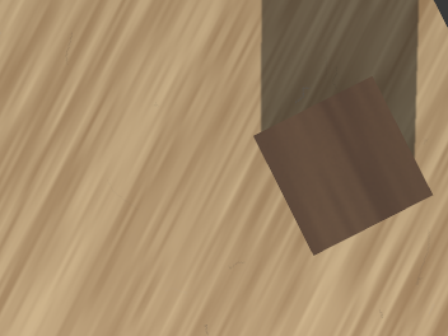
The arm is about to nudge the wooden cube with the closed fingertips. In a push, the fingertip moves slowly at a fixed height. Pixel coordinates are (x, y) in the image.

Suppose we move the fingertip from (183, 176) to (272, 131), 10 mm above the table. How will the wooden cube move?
It slides, and turns clockwise by about 15° (seen from above).
